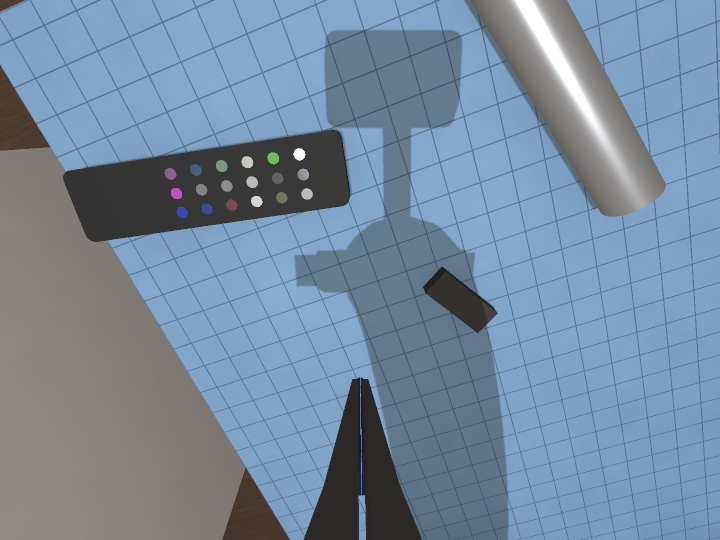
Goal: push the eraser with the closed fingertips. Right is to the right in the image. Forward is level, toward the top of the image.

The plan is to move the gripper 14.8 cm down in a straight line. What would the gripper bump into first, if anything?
The table
